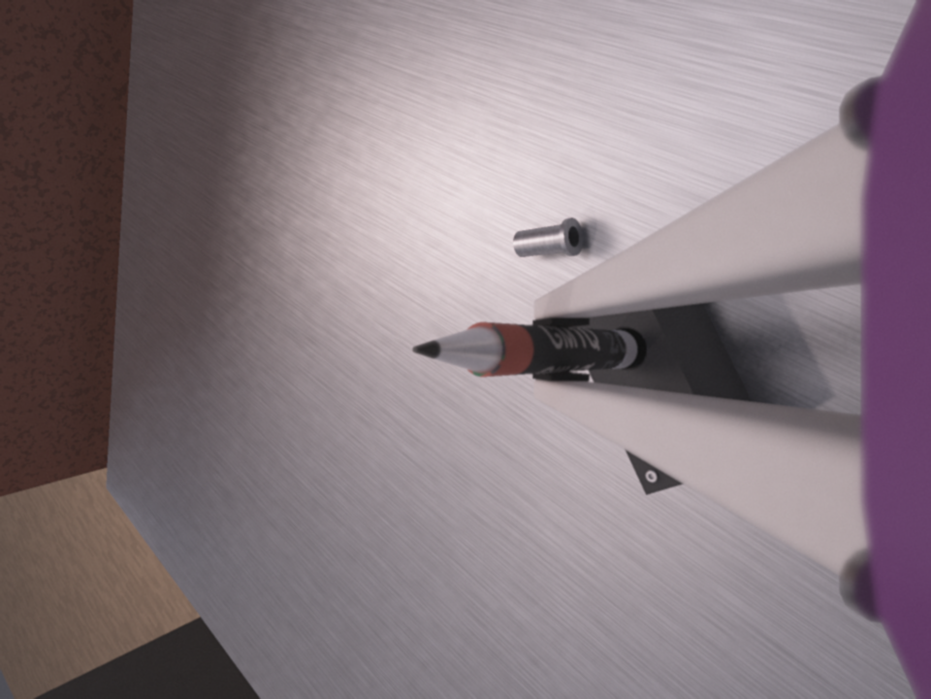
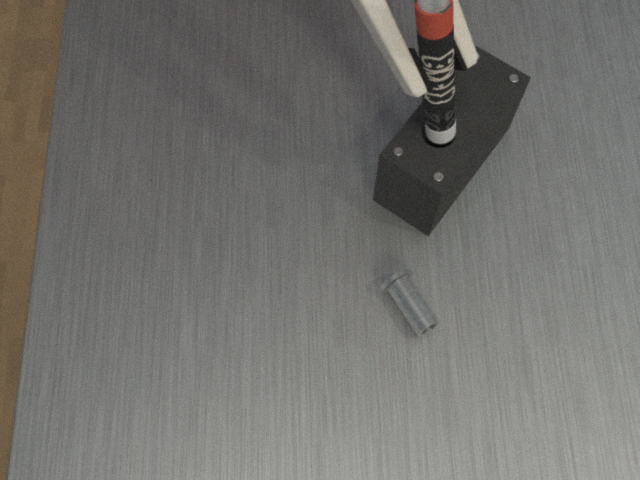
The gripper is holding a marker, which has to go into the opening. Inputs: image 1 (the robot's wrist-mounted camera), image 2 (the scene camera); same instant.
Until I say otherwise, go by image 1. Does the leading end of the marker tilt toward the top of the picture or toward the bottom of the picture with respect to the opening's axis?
Down
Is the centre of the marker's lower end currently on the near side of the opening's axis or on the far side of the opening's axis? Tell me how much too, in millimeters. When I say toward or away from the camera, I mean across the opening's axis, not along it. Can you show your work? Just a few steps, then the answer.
Image 1: leading end at (620, 349), opening at (626, 348)
Image 2: leading end at (440, 131), opening at (438, 132)
Let g be the gap along the axis, d the offset away from image 1's camera, and s the offset downward in image 1
s ≈ -0.4 mm
In image 1 it looks 2.1 mm out along the axis: 0.46 g + 0.89 d = 2.1
In image 2 it looks 0.6 mm out along the axis: 0.53 g - 0.38 d + 0.75 s = 0.6
Solving: g = 2.5 mm, d = 1.1 mm
Final answer: Far side, 1.1 mm
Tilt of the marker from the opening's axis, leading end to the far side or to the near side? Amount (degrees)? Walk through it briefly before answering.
Leading end at (620, 349)
50 mm back along its center line: (548, 349)
If it were straight, that would be at (535, 377)
The difference has a component of 19.6 px to the near side
At about 3.1 px/mm, that's 19.6 / 3.1 = 6.3 mm
Its tail end leans asin(6.3 / 50) = 7° that way, so its leading end points to the far side
Final answer: Far side, 7 degrees
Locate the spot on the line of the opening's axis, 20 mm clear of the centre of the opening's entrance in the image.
(597, 358)
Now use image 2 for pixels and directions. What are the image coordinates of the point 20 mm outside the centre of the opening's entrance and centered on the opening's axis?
(445, 106)
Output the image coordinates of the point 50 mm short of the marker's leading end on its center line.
(436, 58)
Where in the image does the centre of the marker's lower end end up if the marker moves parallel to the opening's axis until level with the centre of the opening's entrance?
(440, 135)
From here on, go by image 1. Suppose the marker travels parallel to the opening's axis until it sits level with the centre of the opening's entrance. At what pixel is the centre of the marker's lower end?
(623, 348)
